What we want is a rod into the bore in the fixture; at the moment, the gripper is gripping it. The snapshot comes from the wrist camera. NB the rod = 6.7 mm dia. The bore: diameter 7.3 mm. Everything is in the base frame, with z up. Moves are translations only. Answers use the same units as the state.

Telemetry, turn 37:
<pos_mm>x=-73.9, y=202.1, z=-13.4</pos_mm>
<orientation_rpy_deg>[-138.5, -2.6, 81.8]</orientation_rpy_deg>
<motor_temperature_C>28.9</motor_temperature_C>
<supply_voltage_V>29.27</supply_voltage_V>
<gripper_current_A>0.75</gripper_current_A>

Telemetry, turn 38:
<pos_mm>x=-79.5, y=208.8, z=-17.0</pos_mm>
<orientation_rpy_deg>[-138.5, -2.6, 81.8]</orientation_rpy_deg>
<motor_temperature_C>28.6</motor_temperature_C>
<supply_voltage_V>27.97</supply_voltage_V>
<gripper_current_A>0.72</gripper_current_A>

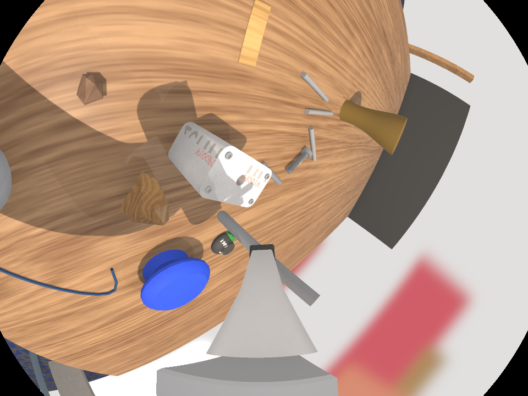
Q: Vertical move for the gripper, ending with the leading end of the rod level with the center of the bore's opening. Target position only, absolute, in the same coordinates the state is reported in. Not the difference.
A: x=-79.5, y=208.8, z=-19.7
